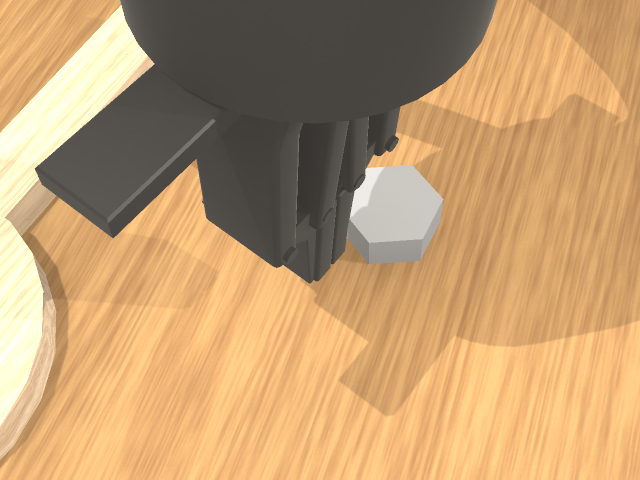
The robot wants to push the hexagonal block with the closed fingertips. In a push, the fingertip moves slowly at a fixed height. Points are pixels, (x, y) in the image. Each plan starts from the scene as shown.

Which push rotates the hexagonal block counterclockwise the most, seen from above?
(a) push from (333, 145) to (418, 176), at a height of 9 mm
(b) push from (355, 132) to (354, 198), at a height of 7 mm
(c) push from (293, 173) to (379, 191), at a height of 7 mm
(b)
